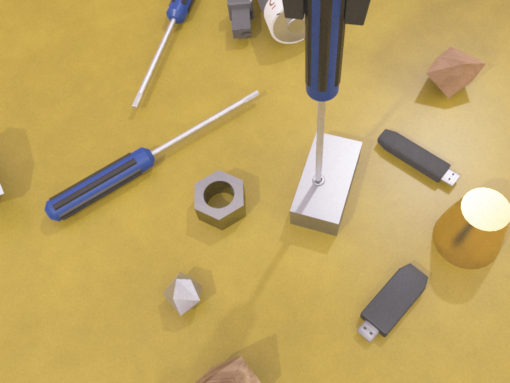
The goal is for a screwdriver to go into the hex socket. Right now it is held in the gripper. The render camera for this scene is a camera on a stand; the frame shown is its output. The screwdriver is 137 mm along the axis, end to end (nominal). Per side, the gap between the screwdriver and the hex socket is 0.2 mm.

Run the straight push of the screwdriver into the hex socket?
No. Turn the screwdriver 6.7° clockwise, as seen from its rear end. Then slide it straight in.
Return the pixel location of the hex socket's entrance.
[318, 179]
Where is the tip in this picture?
[318, 179]
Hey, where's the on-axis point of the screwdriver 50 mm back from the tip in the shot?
[320, 124]
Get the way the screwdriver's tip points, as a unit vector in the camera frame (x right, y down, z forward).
[0.08, 0.45, 0.89]
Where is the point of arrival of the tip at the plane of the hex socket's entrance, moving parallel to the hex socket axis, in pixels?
[318, 180]
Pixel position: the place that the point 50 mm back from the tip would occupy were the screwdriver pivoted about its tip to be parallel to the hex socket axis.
[321, 122]
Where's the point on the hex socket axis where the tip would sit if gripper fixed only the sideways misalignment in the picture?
[318, 178]
